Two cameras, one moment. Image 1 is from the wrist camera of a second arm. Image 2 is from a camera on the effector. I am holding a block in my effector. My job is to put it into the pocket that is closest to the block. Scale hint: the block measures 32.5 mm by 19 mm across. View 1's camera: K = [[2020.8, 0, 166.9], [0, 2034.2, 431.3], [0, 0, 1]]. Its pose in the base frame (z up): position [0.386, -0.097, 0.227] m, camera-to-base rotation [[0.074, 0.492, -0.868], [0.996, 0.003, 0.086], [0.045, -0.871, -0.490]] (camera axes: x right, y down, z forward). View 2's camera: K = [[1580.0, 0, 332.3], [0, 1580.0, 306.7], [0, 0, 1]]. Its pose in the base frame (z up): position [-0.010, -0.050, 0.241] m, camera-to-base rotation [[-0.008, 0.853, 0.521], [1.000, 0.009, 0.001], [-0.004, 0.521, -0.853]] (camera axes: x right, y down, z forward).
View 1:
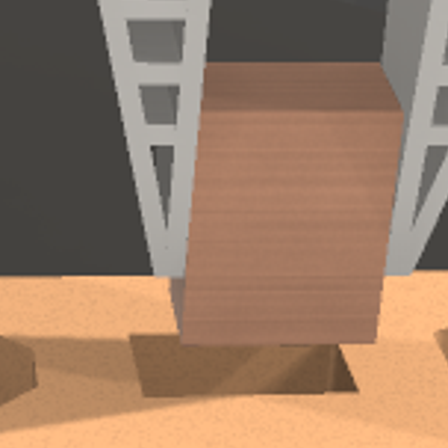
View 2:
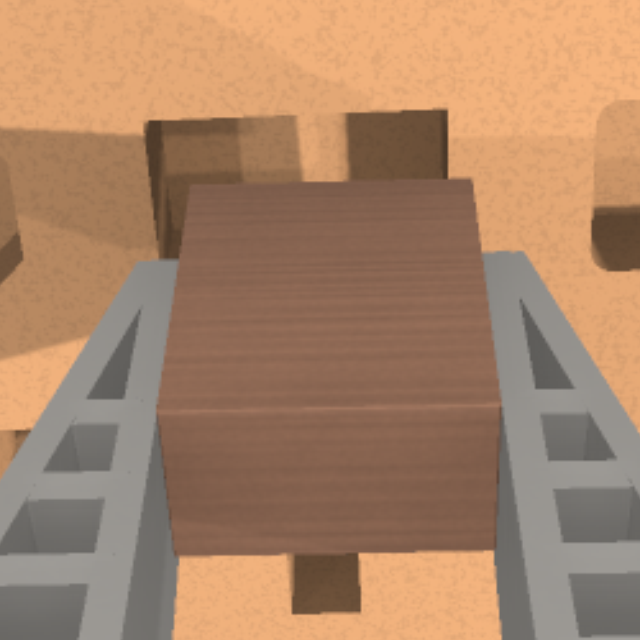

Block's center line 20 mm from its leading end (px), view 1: (279,209)
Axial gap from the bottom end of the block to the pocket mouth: 10 mm
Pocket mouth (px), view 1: (241,363)
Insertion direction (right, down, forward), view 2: [0.00, -0.52, 0.85]
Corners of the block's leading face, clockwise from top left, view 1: (168,289), (354,287), (375,344), (181,347)
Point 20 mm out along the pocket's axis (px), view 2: (296,283)
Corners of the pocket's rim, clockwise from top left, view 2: (142,121), (447,108), (449,276), (162,286)
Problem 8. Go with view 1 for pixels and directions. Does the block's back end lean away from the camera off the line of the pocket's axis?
No
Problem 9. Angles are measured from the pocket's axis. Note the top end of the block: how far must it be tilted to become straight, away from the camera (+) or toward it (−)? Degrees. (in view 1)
4°
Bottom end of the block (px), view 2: (333,249)
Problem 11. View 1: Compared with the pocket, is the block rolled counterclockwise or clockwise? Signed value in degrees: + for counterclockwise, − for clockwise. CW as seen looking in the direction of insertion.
-1
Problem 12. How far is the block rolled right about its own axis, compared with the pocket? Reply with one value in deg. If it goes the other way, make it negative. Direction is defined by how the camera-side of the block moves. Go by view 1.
-1
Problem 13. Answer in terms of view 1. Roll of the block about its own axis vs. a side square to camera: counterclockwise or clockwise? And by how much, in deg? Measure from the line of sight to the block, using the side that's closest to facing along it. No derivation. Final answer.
11° counterclockwise
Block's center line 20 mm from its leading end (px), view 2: (332,350)
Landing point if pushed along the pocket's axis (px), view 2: (333,211)
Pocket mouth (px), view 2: (300,200)
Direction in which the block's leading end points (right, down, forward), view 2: [0.01, -0.58, 0.82]
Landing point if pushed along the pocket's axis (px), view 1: (266,367)
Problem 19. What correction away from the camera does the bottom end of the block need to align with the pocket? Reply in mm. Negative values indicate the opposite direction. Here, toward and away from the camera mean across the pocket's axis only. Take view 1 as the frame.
1
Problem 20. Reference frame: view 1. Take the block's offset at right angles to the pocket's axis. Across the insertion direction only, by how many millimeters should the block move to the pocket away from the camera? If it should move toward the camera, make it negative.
+1 mm
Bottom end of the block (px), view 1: (270,316)
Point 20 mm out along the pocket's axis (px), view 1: (249,255)
